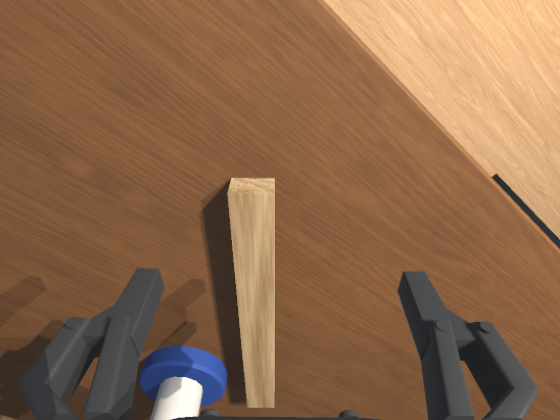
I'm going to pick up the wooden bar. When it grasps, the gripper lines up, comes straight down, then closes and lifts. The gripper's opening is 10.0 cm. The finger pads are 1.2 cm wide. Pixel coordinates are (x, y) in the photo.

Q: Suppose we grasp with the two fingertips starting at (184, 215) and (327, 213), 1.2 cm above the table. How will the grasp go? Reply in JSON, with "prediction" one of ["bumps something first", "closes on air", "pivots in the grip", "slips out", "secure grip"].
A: {"prediction": "secure grip"}
